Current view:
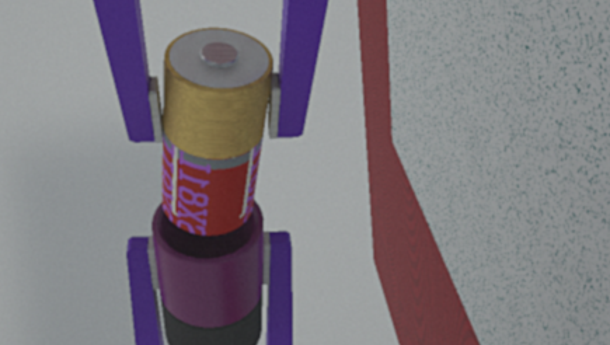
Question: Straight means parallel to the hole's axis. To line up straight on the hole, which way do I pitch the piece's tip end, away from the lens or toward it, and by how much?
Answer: Toward the lens, 4°

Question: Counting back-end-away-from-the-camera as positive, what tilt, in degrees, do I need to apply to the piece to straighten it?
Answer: 4 degrees

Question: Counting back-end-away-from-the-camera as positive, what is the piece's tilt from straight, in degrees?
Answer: -4 degrees

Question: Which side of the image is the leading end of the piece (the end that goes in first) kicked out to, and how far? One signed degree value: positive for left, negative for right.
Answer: 5°

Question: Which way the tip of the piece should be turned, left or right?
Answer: It should be turned to the right.
